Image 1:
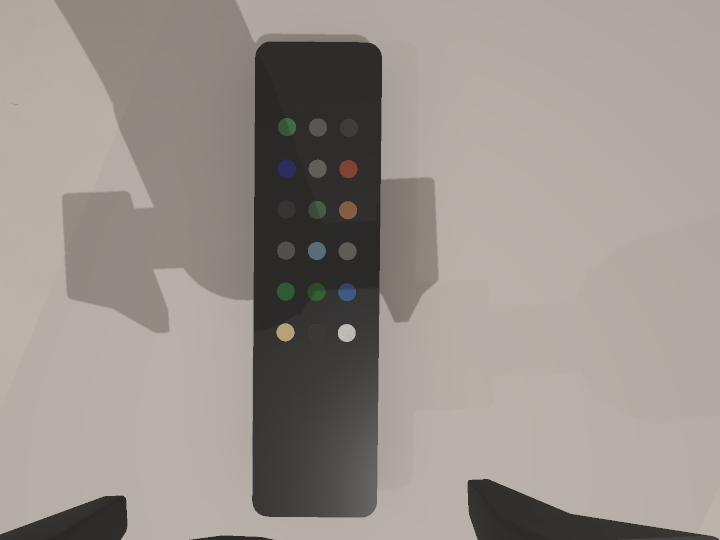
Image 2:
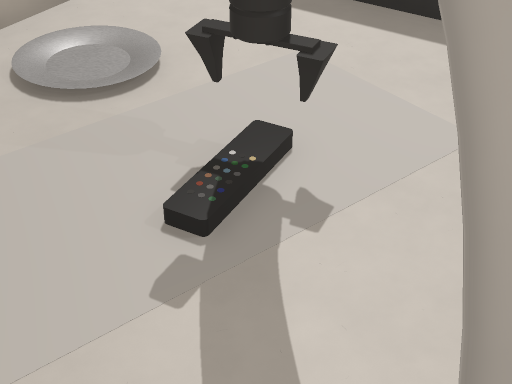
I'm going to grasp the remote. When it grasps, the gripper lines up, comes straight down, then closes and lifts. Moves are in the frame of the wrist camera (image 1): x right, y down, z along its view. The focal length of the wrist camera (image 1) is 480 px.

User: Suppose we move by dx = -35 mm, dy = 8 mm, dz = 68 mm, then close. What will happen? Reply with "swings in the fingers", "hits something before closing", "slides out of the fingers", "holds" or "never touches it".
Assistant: hits something before closing

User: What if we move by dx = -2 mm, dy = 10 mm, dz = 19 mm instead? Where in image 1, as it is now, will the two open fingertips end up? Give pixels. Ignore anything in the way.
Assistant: [151, 513] and [449, 500]

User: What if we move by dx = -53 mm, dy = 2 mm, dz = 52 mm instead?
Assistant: [55, 447] and [298, 436]
